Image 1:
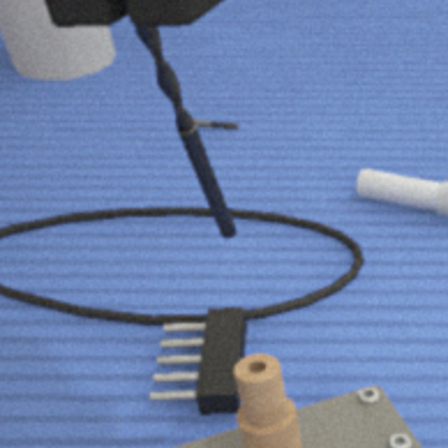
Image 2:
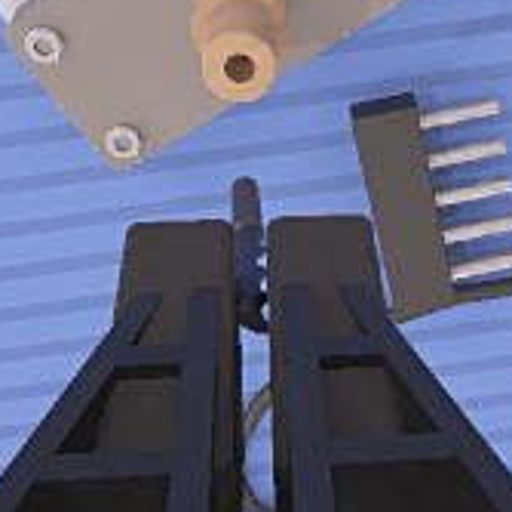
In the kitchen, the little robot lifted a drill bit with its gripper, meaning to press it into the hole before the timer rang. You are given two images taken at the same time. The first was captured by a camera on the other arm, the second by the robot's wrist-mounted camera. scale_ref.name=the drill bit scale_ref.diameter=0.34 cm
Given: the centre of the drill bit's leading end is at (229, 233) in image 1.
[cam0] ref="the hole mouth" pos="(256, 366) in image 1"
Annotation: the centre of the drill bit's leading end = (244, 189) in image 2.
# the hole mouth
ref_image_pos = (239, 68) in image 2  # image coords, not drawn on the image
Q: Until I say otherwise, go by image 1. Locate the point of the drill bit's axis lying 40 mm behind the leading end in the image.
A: (154, 48)
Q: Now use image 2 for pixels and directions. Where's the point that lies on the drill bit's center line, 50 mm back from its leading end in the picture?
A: (252, 298)
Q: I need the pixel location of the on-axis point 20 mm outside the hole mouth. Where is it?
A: (239, 127)
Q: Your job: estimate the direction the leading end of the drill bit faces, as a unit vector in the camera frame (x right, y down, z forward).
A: [-0.14, -0.22, 0.97]
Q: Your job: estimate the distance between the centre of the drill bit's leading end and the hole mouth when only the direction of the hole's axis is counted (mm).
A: 34 mm
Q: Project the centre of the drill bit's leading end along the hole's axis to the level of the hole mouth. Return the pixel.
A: (244, 79)
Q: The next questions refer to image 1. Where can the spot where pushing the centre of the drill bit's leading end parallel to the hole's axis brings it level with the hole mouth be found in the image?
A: (256, 362)
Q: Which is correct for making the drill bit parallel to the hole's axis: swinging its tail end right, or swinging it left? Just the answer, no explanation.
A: right
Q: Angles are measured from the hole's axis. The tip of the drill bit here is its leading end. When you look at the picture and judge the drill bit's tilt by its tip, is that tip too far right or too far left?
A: The tip is too far right.
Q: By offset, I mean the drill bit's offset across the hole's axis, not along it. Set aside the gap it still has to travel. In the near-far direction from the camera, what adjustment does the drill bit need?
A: Move it nearer the camera.
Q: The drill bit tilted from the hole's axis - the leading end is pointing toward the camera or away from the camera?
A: away
